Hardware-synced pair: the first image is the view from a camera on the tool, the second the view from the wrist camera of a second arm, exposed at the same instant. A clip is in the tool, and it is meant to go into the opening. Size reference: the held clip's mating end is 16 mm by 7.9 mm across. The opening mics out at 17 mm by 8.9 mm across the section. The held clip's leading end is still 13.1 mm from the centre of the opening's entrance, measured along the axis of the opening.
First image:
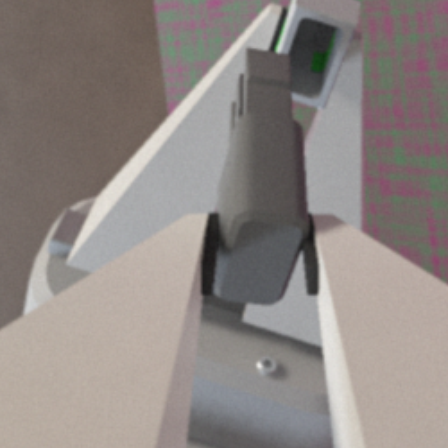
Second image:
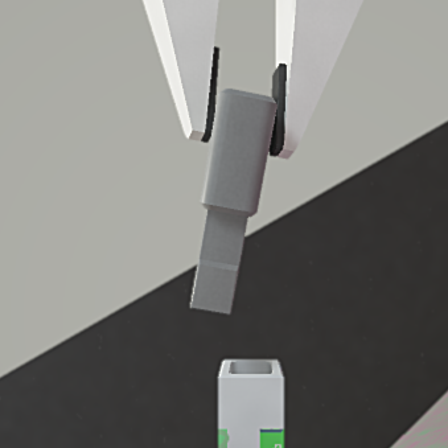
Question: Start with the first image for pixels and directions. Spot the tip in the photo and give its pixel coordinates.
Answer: [259, 81]

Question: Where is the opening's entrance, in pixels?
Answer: [309, 59]

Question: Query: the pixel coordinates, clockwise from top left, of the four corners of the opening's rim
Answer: [301, 15], [345, 29], [318, 101], [275, 87]

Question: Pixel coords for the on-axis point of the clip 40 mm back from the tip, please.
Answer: [259, 259]

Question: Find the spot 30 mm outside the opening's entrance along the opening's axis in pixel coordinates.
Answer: [292, 148]

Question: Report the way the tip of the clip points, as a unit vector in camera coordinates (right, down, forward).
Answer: [0.00, -0.60, 0.80]

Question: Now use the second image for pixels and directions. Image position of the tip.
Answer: [211, 303]

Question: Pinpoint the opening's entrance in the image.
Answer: [251, 367]

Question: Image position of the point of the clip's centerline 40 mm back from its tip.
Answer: [246, 103]

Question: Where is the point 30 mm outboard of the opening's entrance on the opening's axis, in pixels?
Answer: [251, 220]

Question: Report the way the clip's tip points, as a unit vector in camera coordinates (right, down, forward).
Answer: [-0.18, 0.97, 0.19]

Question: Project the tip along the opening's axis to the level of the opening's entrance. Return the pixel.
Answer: [211, 367]

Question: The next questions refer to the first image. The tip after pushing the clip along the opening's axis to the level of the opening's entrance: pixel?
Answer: [269, 47]

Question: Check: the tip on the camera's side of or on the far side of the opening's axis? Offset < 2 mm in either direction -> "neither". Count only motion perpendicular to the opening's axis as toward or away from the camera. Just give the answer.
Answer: neither

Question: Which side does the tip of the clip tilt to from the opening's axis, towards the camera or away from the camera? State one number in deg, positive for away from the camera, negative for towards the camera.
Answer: -7

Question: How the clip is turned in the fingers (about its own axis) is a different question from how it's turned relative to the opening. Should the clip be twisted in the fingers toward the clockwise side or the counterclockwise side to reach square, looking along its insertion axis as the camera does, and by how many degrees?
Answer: the counterclockwise side, 12 degrees

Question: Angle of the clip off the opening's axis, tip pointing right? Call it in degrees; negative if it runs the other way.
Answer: -10

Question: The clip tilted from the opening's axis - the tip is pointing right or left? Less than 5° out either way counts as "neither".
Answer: Left

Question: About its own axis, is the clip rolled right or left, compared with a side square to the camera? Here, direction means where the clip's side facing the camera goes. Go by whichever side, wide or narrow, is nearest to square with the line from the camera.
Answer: Right
